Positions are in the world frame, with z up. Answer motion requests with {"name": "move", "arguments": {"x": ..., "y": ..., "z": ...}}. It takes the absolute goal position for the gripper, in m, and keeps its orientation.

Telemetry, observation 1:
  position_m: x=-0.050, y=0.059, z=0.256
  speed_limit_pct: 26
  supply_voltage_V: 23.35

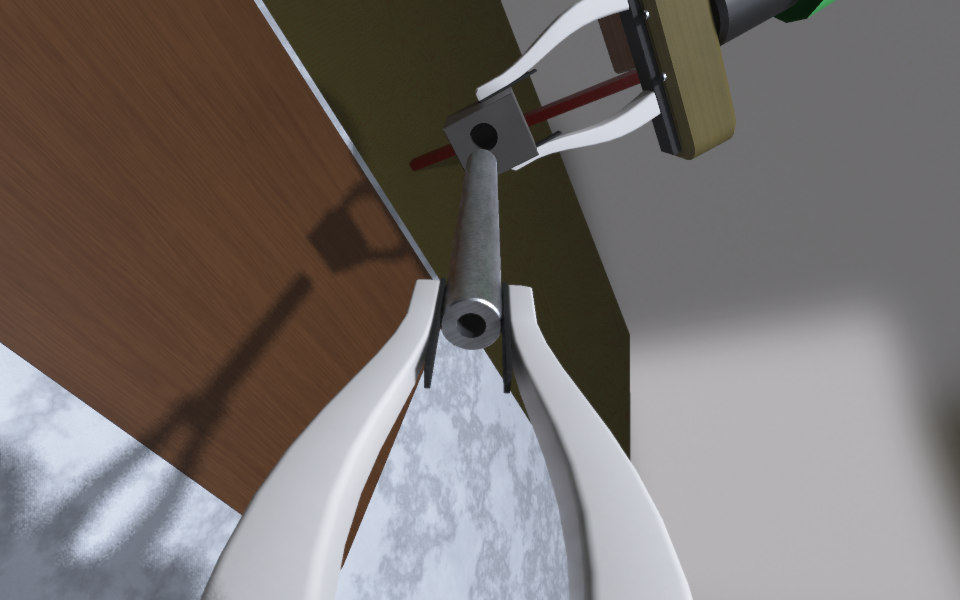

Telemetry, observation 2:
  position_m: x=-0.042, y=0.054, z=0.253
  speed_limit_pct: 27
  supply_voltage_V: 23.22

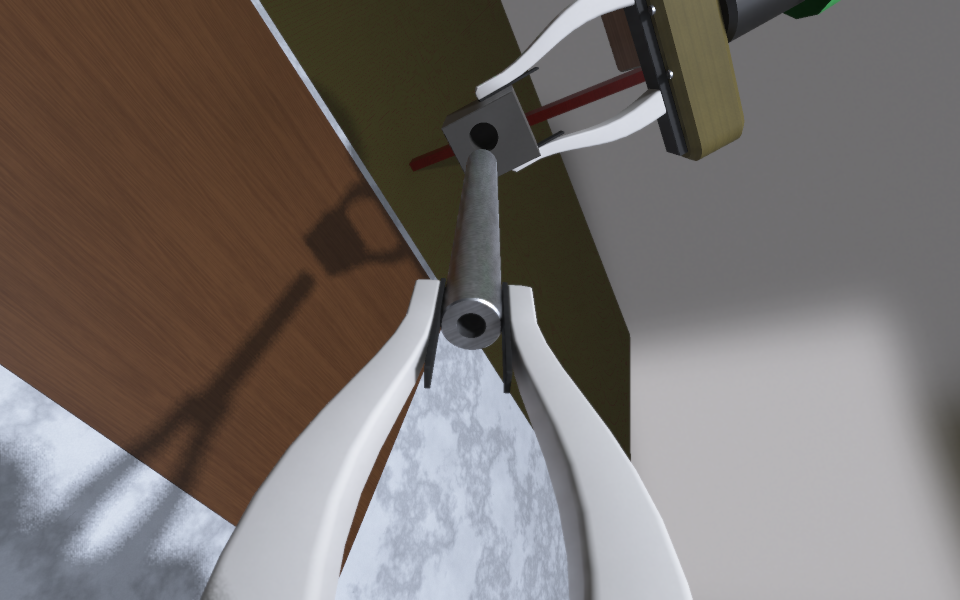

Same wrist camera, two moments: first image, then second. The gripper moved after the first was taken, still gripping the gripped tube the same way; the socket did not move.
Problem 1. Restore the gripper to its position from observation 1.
{"name": "move", "arguments": {"x": -0.050, "y": 0.059, "z": 0.256}}

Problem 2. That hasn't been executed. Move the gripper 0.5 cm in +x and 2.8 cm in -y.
{"name": "move", "arguments": {"x": -0.037, "y": 0.026, "z": 0.253}}
